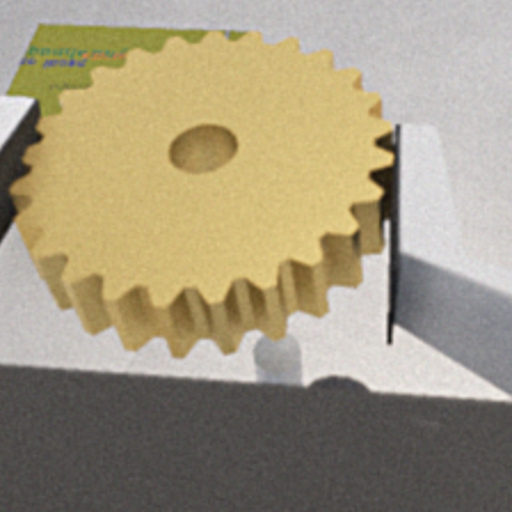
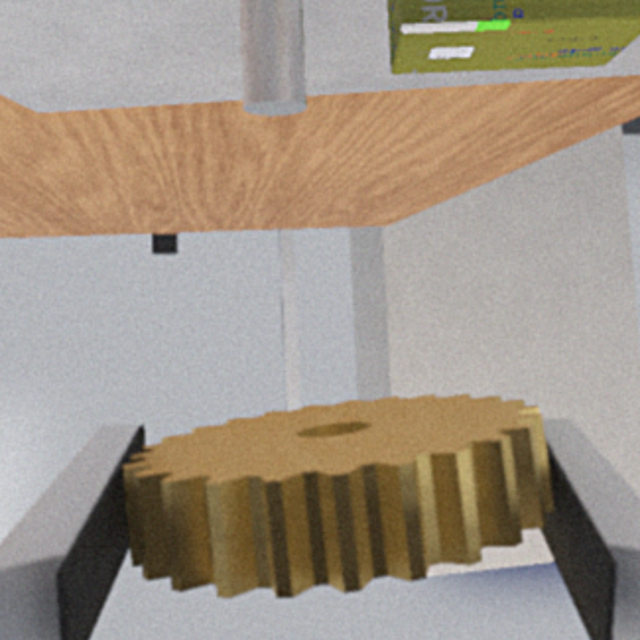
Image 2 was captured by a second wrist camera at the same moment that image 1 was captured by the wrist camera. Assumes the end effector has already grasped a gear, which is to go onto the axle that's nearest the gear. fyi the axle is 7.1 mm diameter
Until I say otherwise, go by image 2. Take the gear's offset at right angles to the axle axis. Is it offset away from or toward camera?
Toward
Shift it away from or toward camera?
Away
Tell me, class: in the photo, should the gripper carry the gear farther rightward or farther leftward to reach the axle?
It should carry it farther leftward.
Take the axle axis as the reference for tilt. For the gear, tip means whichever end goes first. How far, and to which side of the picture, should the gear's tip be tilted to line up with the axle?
4° to the right
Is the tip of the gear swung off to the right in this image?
No.
